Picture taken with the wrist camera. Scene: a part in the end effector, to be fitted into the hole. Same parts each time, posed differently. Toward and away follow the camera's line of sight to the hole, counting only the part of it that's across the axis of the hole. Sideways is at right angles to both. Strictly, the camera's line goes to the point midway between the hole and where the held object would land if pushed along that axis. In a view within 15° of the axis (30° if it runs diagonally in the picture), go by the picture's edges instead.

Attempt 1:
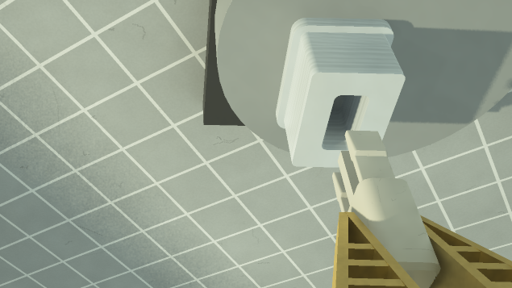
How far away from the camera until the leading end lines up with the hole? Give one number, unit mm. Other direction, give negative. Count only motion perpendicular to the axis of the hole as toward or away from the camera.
0.0
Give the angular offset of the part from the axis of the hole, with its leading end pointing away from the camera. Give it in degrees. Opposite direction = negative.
0
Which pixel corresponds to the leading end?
(354, 154)
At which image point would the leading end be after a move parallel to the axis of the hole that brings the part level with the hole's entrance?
(344, 124)
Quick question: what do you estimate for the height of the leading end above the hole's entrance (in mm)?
11.0

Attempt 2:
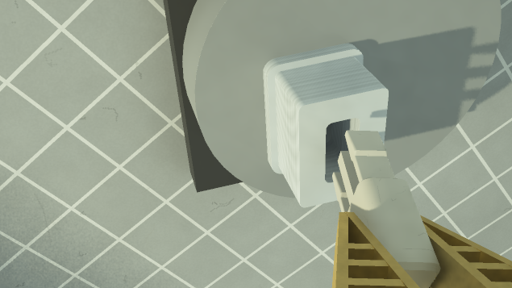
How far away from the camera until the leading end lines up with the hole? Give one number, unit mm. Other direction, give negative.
1.4
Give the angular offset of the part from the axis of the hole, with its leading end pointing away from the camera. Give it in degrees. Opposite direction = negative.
-1
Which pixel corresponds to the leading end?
(354, 154)
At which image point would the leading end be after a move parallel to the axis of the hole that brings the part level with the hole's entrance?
(345, 143)
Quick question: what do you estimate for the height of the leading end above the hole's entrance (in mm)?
4.7
